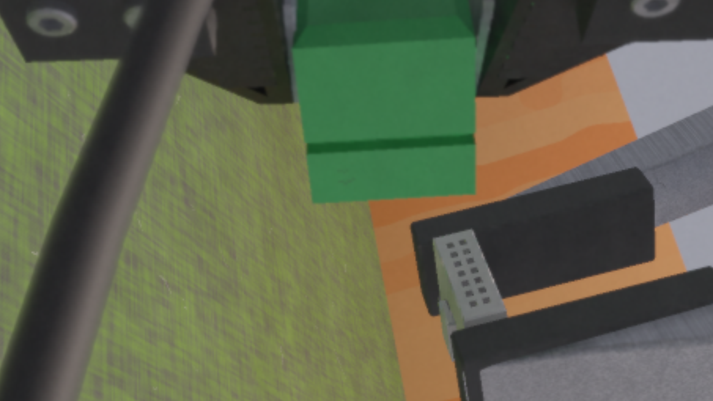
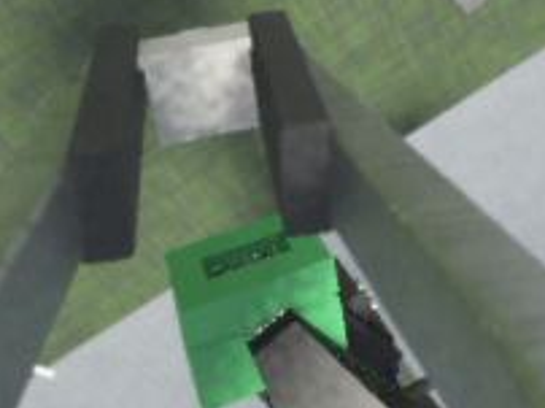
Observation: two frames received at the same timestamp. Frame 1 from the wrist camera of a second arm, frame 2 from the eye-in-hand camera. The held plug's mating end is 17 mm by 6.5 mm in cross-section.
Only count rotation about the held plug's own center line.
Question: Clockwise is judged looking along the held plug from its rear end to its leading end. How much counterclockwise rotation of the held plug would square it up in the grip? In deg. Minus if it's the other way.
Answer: 0

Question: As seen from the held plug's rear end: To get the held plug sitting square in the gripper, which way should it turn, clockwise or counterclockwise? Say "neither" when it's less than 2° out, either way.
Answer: neither

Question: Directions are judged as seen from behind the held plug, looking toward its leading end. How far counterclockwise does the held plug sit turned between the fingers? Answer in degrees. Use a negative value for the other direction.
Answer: 0

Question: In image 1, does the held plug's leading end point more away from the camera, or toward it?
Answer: toward

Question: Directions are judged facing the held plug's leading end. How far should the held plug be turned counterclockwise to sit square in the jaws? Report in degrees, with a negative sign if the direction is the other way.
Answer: 0
